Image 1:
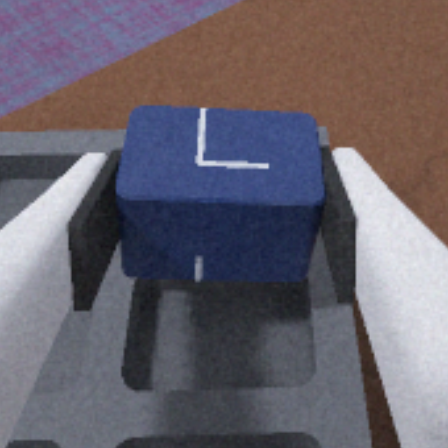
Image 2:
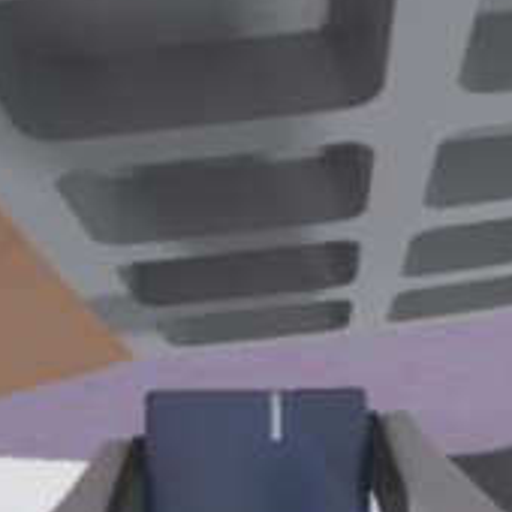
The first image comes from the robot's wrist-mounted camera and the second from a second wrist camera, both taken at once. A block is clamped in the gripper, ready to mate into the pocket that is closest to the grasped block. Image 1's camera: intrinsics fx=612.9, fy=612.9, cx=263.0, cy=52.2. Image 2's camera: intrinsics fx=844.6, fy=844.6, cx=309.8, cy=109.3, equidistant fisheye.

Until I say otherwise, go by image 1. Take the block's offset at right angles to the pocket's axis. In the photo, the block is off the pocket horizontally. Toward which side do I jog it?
The left side
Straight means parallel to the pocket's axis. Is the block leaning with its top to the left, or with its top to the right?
Top to the right
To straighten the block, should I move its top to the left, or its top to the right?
Top to the left
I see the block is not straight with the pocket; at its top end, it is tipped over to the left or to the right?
It is tipped to the right.
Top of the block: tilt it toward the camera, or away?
Toward
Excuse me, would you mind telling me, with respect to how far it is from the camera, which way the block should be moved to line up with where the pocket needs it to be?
Nearer the camera
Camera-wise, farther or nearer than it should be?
Farther
